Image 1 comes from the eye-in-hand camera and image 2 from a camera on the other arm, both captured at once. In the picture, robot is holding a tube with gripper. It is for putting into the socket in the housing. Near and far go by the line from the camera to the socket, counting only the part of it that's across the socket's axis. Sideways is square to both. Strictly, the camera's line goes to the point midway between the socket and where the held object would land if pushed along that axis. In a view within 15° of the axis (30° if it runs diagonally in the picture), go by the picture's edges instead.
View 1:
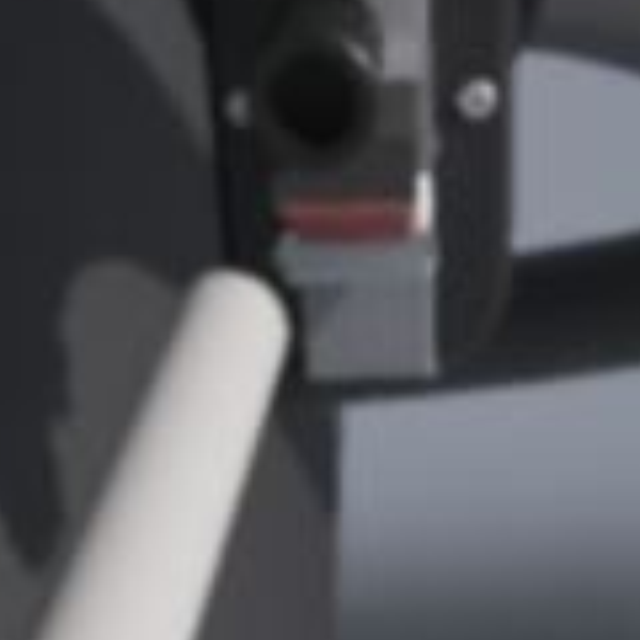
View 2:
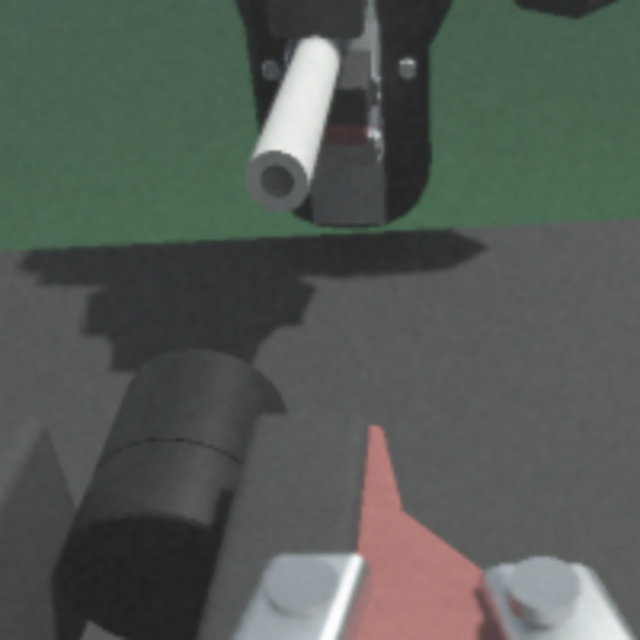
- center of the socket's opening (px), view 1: [311, 103]
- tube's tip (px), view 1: [229, 329]
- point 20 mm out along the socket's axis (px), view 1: [300, 155]
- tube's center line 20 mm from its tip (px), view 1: [190, 428]
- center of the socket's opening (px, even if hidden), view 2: [208, 415]
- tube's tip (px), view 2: [277, 181]
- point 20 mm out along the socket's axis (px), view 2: [235, 315]
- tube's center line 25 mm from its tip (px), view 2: [293, 132]
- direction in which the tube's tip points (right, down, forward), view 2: [0.03, 0.61, -0.79]
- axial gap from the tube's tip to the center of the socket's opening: 67 mm
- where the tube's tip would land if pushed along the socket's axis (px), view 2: [208, 441]
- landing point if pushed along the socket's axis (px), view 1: [284, 109]
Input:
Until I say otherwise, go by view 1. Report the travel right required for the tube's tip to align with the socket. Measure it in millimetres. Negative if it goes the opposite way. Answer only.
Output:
3
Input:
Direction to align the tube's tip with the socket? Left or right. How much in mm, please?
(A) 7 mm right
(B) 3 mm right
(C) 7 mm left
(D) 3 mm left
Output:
B
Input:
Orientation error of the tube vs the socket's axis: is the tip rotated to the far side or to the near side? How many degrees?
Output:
1 degree to the near side
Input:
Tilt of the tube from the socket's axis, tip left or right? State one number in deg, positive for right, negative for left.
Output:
3
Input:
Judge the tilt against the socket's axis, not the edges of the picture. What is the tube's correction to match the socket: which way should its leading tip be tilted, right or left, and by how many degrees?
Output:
Left, 3 degrees
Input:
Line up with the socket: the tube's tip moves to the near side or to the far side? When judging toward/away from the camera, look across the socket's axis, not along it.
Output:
near side
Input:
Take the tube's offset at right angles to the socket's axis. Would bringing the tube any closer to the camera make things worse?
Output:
No
